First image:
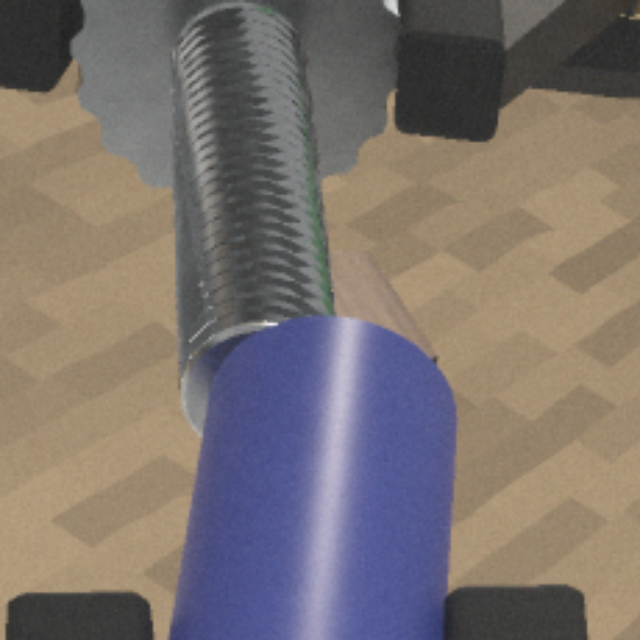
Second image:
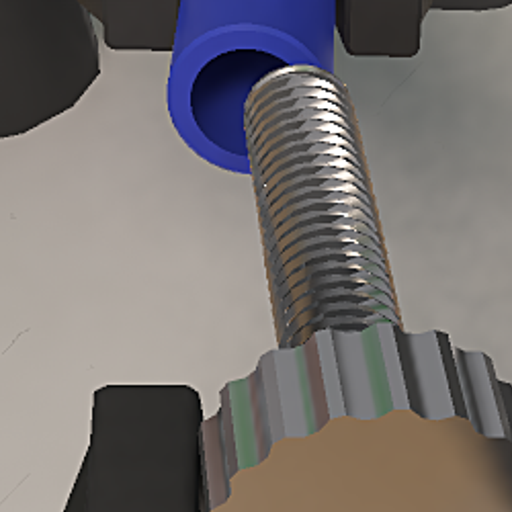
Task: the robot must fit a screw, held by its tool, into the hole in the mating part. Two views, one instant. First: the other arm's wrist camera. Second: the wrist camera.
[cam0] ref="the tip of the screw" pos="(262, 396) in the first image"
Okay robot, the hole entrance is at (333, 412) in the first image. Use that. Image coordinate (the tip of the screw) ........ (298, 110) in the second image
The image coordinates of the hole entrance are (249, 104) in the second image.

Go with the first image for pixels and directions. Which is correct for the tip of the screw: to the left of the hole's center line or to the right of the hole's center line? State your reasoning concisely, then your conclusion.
Tip at (262, 396), hole at (333, 412)
Gap along the axis ≈ 0.9 mm
Pushed straight in, it lands at (260, 406)
Its miss has a component of 72.7 px to the left
Scale that way ≈ 17.03 px/mm
Offset = 72.7 / 17.03 = 4.3 mm
Answer: Left
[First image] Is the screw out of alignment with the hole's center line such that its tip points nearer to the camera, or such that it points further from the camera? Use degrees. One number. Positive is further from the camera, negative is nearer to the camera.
-6
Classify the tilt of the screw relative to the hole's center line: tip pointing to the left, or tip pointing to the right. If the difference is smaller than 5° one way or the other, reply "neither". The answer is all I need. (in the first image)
Right
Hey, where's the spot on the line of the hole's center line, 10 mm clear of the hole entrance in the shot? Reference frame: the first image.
(345, 307)
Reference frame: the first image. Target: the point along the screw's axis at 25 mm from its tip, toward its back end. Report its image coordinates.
(247, 182)
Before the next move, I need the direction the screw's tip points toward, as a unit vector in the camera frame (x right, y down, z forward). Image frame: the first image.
[0.09, 0.70, -0.71]
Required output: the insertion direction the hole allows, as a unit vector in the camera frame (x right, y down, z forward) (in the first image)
[-0.05, 0.76, -0.65]
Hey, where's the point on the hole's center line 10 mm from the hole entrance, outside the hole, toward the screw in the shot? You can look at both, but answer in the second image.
(244, 163)
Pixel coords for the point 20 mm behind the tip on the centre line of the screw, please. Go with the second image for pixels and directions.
(325, 255)
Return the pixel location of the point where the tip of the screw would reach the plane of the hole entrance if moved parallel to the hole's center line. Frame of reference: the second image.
(298, 105)
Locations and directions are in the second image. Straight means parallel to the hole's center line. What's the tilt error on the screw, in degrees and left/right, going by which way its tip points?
8° left
